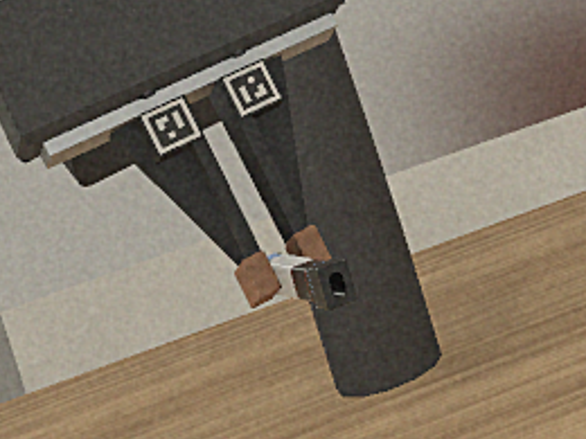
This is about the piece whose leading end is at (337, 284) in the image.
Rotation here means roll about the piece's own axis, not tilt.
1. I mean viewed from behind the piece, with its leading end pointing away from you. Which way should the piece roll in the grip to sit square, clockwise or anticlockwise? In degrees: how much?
7° clockwise
